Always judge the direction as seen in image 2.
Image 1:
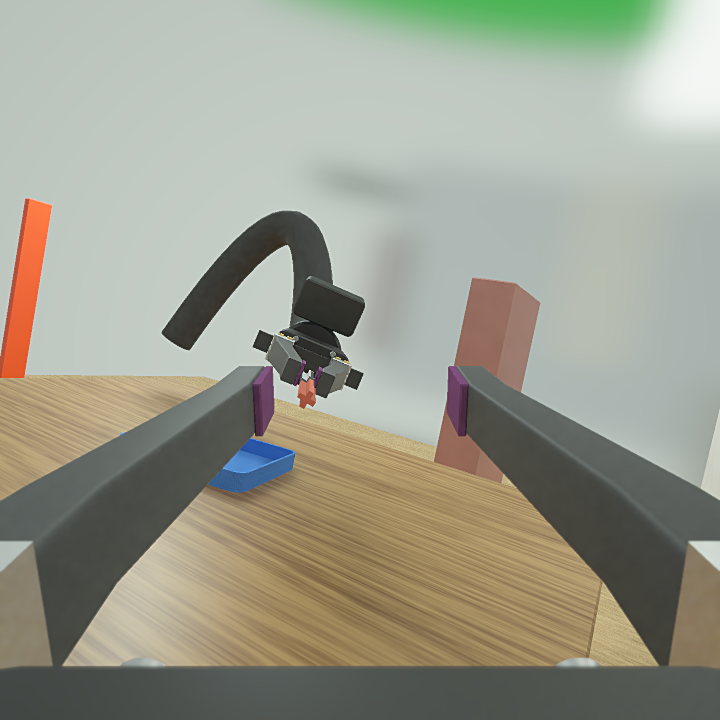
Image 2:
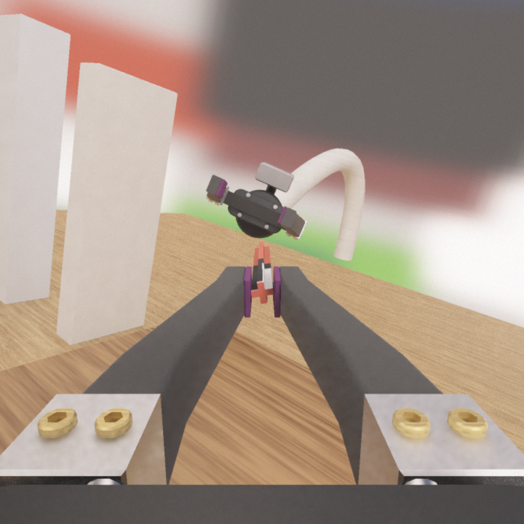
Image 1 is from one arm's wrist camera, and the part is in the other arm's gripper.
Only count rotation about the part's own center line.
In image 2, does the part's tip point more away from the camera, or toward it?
Away
